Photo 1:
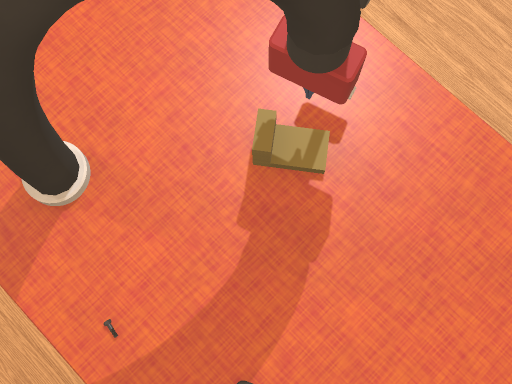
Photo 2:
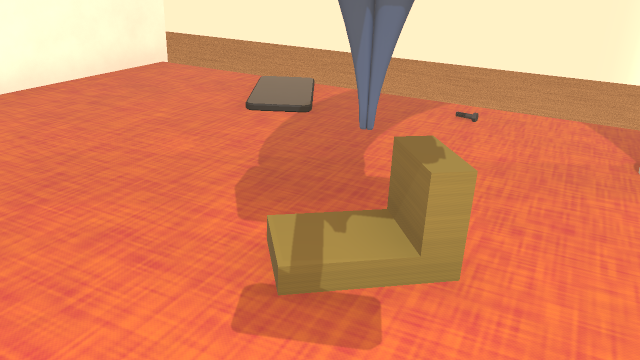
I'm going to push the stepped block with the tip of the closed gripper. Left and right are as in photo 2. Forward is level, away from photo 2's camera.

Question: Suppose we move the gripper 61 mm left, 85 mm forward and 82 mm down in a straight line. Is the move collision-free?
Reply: Yes.
